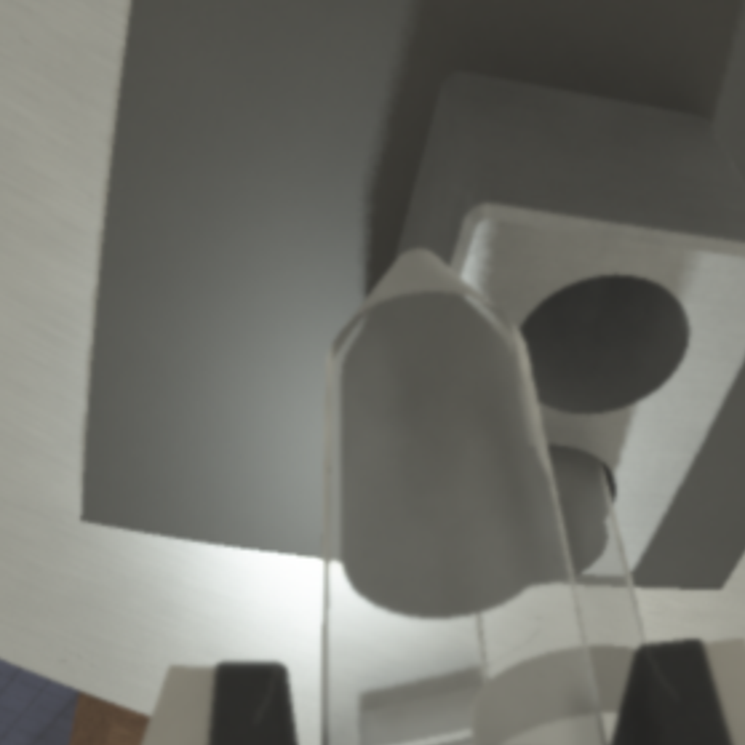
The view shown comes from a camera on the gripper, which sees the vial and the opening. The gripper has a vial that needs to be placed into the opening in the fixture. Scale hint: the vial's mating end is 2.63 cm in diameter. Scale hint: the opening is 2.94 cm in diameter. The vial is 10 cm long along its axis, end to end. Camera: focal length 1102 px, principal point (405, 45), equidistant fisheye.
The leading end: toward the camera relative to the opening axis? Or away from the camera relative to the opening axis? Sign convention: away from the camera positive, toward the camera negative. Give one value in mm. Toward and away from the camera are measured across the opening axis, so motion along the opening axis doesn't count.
-25.2
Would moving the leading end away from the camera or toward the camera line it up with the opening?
away
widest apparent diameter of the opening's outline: 181 px
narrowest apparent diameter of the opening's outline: 134 px
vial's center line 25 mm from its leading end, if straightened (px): (427, 377)
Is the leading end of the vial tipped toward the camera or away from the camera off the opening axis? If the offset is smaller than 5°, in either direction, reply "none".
none
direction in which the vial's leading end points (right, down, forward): [-0.04, -0.40, 0.91]
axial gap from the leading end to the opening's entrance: 2.5 mm
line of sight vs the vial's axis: 35.5°
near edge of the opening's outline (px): (591, 277)
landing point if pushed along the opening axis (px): (416, 257)
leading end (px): (417, 267)
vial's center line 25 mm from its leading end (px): (428, 378)
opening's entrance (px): (602, 347)
